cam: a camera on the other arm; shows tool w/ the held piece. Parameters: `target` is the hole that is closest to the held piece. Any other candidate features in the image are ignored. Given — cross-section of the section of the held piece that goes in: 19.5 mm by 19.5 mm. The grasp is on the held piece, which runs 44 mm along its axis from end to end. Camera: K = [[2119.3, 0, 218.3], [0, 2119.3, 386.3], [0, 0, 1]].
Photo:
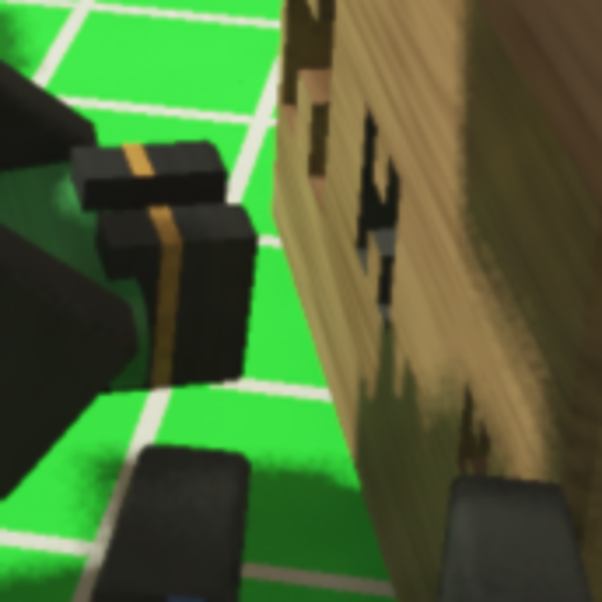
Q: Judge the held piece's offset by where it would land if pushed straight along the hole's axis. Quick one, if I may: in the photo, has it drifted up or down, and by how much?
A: Down, 4.0 mm
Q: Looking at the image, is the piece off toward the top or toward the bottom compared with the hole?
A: It's off toward the bottom of the image.
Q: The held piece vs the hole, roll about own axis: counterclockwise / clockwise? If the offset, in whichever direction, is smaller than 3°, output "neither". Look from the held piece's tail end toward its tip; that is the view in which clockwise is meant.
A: clockwise
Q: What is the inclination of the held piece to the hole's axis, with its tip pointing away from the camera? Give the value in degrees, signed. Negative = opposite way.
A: 7
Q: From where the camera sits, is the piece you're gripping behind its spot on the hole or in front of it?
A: In front
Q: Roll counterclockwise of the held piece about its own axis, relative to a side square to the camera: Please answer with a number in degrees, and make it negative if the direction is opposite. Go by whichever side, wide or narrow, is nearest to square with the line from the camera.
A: -36
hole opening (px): x=377, y=217
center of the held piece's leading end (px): x=230, y=259
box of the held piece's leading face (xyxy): [203, 154, 260, 364]
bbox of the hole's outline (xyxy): [355, 108, 401, 326]
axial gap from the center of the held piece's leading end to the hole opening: 0.0183 m
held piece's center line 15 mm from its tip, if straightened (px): x=95, y=265
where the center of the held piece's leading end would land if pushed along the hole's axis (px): x=391, y=251
